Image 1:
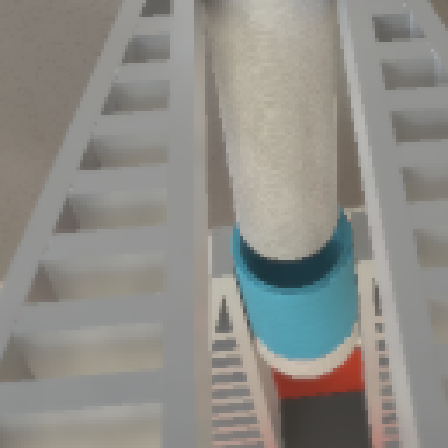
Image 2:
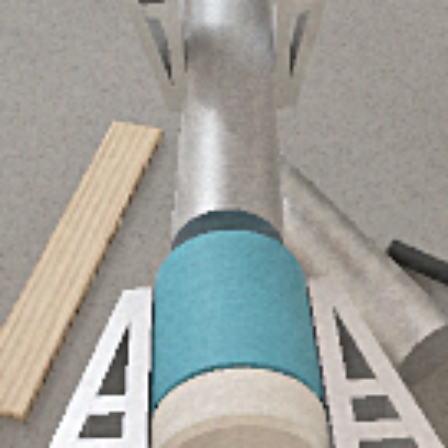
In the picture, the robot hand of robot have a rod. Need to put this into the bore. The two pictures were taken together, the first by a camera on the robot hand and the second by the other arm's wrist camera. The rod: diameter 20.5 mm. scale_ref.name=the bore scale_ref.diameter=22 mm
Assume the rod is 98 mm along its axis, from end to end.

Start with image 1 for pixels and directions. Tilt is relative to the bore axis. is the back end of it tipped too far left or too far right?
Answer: right
